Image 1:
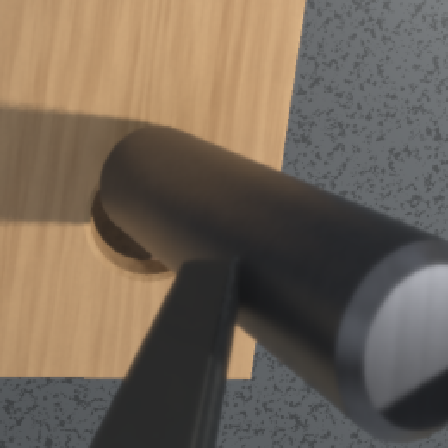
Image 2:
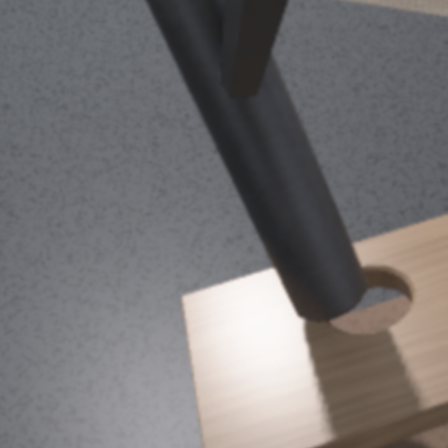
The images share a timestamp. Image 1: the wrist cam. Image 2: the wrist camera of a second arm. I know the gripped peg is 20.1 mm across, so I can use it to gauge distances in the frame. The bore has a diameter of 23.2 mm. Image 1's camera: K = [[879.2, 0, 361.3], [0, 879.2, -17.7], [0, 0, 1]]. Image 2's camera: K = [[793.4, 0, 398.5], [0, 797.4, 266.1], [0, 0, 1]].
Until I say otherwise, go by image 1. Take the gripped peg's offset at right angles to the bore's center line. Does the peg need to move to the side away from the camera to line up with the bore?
Yes
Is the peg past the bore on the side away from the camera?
No
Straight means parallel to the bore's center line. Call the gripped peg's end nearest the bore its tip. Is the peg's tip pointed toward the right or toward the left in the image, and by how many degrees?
Toward the left, 17°
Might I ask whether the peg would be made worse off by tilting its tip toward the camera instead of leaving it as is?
No
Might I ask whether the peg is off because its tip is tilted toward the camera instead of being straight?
No
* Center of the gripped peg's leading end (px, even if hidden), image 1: [151, 178]
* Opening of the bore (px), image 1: [153, 217]
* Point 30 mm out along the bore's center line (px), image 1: [158, 283]
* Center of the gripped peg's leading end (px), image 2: [334, 302]
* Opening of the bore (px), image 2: [367, 298]
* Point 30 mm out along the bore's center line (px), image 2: [347, 209]
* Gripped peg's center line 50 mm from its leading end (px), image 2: [254, 123]
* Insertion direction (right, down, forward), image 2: [0.14, 0.73, 0.67]
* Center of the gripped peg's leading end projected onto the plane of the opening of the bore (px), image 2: [337, 313]
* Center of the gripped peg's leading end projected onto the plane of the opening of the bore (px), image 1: [150, 171]
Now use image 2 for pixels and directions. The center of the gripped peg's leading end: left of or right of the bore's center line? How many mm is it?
Left, 8.6 mm
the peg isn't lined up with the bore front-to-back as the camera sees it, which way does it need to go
back, away from the camera
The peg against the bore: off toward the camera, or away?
toward the camera
